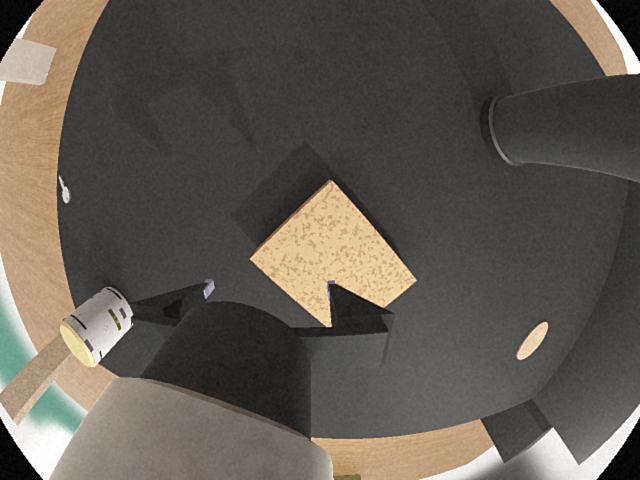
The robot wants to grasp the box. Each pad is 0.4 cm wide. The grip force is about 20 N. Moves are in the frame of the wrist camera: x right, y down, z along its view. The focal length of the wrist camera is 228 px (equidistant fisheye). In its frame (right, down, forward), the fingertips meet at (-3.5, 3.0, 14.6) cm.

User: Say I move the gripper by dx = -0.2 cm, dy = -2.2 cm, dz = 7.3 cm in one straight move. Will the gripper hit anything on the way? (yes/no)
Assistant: yes

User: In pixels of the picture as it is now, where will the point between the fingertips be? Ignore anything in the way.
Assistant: (281, 248)

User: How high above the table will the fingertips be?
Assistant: 0.9 cm

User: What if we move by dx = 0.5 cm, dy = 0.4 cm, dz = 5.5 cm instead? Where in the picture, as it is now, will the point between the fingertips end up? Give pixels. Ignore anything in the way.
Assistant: (287, 277)

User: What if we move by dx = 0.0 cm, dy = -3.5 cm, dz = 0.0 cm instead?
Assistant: (266, 231)
